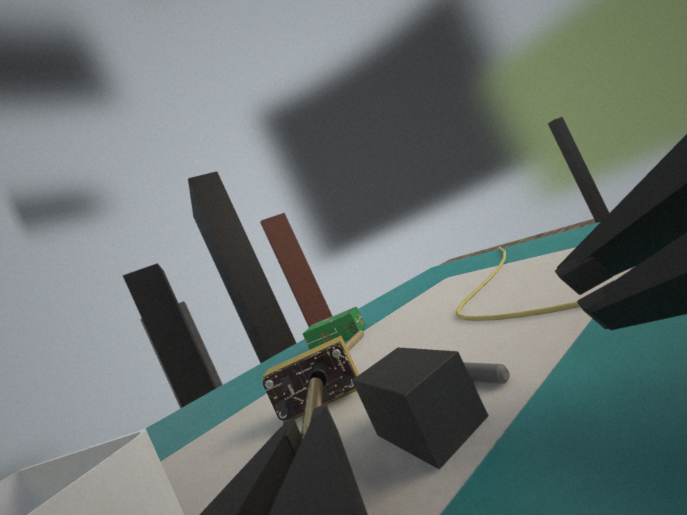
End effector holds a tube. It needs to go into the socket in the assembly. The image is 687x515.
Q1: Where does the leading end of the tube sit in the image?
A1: [315, 384]
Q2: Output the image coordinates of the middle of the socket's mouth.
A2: [318, 379]
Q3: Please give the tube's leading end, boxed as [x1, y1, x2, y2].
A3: [308, 377, 322, 392]
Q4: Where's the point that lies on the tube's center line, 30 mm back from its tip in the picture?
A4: [313, 405]
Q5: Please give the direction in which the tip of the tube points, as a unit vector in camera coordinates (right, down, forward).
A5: [-0.05, 0.02, 1.00]
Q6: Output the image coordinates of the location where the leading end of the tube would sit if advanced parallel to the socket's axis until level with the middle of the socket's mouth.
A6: [317, 378]
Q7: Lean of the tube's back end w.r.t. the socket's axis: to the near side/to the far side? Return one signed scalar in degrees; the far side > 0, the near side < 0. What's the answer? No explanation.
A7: -1.7
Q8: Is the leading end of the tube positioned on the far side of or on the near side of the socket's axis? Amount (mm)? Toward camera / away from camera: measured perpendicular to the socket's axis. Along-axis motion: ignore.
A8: Near side, 0.5 mm
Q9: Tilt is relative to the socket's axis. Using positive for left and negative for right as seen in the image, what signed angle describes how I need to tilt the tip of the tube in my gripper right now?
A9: -4.4°
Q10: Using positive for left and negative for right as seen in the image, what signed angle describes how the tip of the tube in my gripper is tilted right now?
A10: 4.4°
